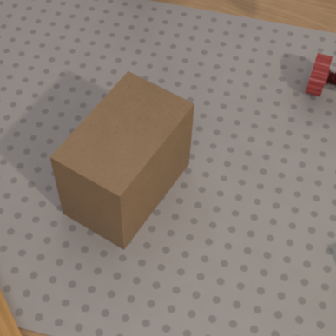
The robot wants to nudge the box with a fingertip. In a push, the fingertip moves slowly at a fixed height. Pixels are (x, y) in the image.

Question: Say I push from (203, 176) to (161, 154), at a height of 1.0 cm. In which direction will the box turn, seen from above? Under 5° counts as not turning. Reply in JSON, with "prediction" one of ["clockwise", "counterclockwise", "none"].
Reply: {"prediction": "counterclockwise"}

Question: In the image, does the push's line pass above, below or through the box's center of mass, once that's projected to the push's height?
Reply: Above it

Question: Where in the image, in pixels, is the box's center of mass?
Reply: (126, 160)

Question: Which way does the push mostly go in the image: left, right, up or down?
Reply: left
